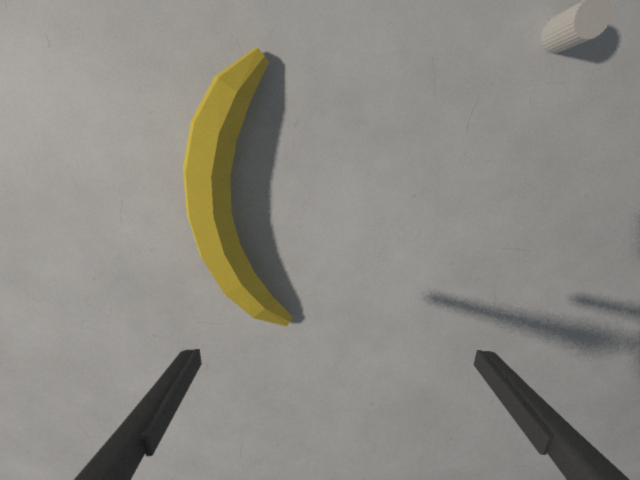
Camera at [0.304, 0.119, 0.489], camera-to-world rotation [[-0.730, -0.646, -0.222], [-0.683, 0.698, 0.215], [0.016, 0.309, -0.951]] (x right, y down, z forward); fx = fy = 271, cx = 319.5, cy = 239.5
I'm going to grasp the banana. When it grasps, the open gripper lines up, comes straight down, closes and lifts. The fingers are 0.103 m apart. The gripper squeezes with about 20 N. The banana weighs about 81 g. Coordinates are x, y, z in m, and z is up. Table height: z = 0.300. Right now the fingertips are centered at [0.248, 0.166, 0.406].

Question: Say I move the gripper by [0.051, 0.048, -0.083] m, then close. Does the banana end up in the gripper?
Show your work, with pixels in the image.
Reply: Open fingertips: [144, 268] and [301, 269]
Their height above the table: 0.023 m
Way in: clear.
The fingers overlap it by 0.003 m from their tips.
They meet a corner or a slope.
That's too steep for friction to hold.
Answer: No

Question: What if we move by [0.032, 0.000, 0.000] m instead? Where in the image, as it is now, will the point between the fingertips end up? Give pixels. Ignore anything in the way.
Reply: [274, 306]

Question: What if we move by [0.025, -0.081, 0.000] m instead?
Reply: [471, 139]
